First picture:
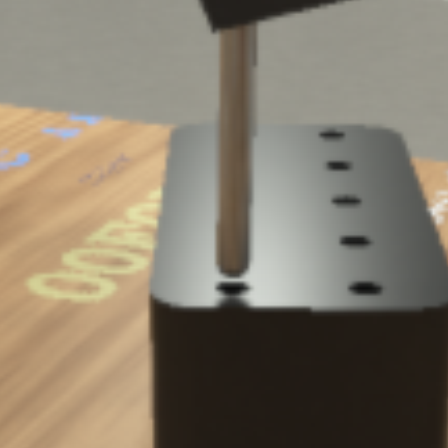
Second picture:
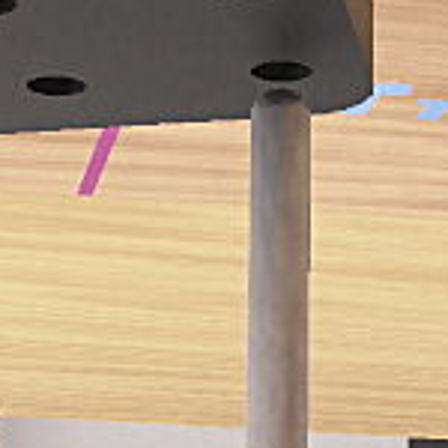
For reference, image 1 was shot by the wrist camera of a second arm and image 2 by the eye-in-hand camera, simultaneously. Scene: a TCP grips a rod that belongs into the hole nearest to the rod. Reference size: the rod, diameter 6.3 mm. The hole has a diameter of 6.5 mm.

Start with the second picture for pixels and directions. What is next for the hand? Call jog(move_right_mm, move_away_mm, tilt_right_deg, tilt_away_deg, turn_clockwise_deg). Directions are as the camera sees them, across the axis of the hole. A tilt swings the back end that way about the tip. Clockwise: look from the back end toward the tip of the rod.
jog(0.0, 0.0, 1, 1, 0)
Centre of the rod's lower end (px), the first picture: (232, 277)
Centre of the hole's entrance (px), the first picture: (232, 287)
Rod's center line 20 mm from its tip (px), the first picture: (235, 172)
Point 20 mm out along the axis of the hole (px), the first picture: (232, 184)
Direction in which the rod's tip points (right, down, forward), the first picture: [-0.05, 0.90, 0.43]
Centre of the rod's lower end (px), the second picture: (281, 90)
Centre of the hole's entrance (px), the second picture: (281, 71)
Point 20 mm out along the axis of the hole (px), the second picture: (281, 256)
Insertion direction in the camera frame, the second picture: [0.00, -0.99, 0.17]
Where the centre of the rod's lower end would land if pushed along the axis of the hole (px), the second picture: (281, 71)
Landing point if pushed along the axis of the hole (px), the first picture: (232, 287)
